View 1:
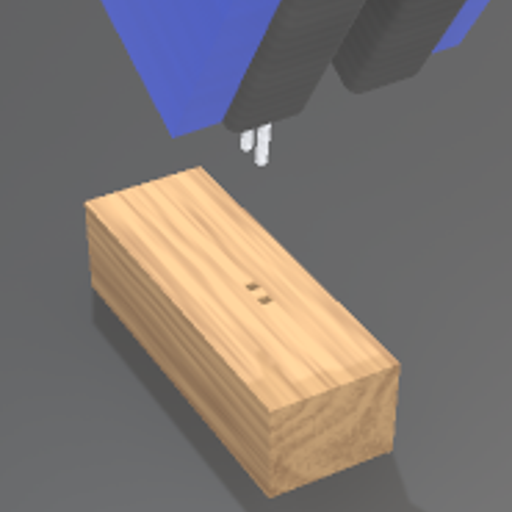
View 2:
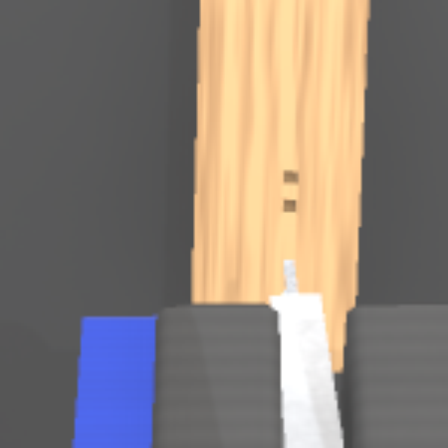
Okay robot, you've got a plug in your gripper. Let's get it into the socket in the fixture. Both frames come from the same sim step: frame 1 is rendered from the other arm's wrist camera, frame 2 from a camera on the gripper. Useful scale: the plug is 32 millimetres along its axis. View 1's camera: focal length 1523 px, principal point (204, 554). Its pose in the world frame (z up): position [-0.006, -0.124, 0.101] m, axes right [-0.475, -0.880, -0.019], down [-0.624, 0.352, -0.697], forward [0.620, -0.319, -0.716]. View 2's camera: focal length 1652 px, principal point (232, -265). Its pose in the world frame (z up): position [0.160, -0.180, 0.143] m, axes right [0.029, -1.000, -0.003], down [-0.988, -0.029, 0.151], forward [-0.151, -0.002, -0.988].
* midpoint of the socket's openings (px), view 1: (258, 292)
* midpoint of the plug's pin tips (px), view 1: (253, 155)
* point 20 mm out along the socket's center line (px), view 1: (260, 108)
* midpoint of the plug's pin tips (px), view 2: (288, 279)
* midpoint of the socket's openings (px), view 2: (290, 192)
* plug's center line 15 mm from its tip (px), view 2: (304, 404)
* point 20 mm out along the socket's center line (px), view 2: (298, 309)
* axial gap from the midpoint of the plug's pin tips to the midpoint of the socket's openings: 15.5 mm
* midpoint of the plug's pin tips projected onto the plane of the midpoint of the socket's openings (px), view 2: (283, 191)
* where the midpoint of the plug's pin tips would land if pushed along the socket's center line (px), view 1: (253, 294)

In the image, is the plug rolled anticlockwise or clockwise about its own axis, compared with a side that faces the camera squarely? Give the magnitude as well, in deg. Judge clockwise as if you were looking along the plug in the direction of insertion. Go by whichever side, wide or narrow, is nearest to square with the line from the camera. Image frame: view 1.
Hard to tell from this view: somewhere between 24° anticlockwise and 57° anticlockwise. A closer look or another angle would help.

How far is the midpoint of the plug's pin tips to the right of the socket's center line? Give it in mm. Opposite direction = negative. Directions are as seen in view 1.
-0.5

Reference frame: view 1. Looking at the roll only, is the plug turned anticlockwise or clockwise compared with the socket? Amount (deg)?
anticlockwise, 2°

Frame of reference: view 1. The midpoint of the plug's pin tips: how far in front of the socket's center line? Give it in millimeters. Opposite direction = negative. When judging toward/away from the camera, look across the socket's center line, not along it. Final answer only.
0.2

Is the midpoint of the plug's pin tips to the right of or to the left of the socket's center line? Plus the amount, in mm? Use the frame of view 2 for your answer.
left, 0.6 mm
